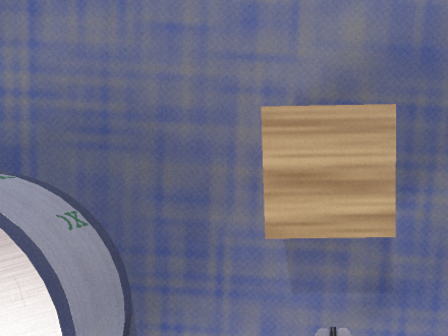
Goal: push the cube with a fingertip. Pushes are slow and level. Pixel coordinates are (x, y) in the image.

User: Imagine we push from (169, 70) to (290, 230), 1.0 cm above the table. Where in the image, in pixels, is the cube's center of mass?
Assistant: (329, 169)

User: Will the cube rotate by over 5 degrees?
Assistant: Yes.
